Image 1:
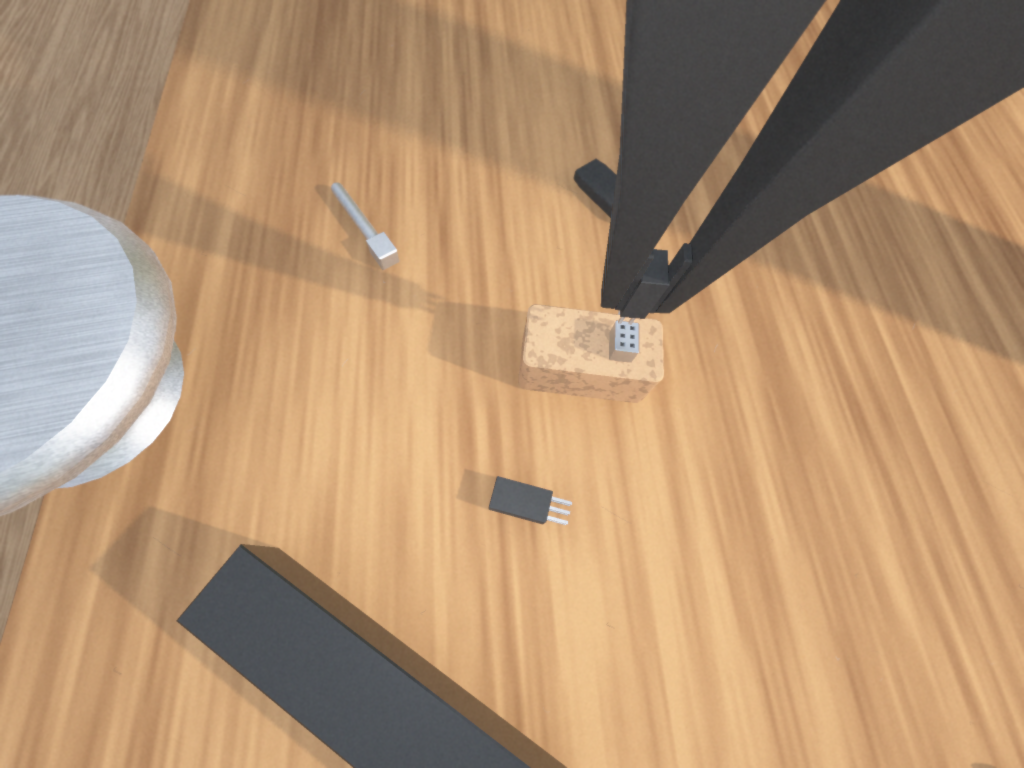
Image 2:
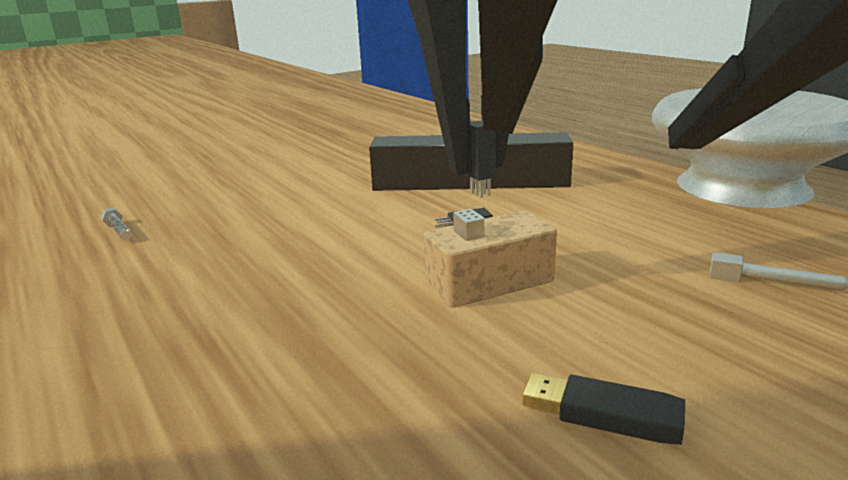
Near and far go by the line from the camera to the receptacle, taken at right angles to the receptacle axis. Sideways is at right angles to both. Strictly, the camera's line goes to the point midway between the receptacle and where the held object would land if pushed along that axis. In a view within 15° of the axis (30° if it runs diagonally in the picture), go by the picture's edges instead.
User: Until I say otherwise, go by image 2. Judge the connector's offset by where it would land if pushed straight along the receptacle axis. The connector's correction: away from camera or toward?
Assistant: Away from the camera.

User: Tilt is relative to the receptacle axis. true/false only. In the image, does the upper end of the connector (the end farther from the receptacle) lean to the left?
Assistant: true

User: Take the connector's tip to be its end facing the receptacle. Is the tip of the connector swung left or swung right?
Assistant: It's swung right.

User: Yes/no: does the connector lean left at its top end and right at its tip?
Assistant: yes

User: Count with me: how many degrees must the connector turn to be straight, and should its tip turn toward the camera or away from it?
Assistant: 3 degrees, away from the camera.

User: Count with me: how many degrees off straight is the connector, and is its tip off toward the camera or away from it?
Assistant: 3 degrees, toward the camera.

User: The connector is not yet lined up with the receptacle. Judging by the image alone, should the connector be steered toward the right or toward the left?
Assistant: Toward the left

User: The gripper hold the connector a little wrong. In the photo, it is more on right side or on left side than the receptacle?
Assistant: Right side

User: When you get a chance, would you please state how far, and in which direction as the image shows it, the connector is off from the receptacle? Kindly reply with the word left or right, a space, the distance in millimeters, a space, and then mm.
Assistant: right 4.9 mm
